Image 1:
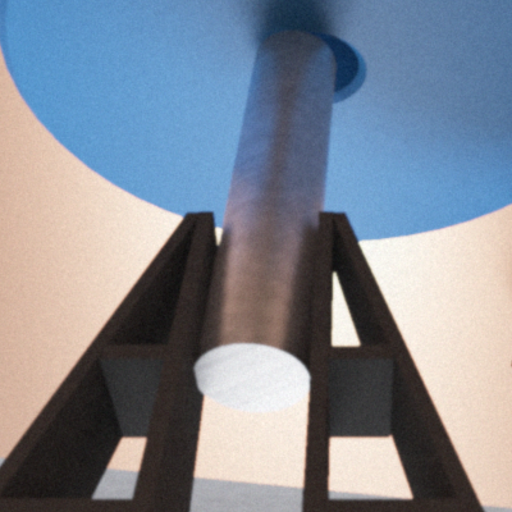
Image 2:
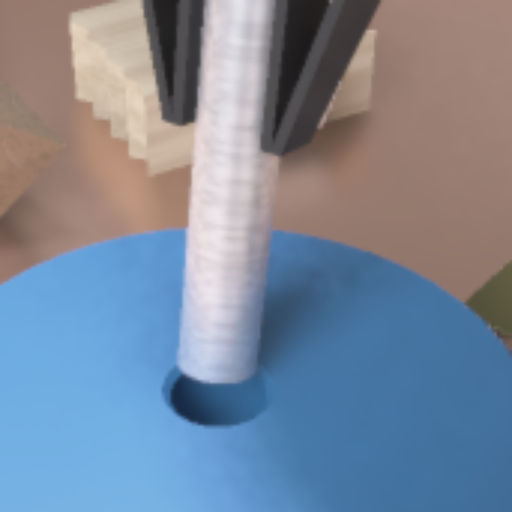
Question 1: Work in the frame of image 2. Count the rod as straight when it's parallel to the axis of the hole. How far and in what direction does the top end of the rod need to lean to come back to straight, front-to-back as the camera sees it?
12.8° toward the camera
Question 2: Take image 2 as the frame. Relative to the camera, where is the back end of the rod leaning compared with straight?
Away from the camera
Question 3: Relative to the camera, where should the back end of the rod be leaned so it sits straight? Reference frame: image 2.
Toward the camera
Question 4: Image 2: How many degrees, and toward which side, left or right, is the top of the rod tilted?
5.4 degrees, right
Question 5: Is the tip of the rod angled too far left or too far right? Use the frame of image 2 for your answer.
Too far left
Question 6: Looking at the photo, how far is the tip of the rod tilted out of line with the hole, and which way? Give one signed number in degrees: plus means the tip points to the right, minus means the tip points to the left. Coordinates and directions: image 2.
-5.4°
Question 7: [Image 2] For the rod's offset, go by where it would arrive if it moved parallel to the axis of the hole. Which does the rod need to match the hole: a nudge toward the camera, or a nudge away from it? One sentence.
It needs a nudge toward the camera.
